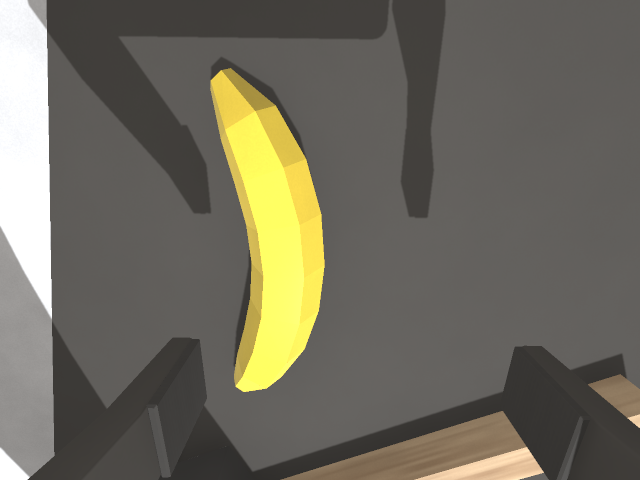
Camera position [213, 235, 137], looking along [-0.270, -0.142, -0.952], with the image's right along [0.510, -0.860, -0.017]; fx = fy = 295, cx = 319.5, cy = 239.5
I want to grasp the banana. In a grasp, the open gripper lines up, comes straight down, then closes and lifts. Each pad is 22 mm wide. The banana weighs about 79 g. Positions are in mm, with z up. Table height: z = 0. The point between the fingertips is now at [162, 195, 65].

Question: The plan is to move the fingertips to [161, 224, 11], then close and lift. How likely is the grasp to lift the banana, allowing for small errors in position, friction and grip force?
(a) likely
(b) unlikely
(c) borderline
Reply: a

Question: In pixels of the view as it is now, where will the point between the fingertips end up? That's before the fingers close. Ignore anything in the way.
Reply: [287, 260]
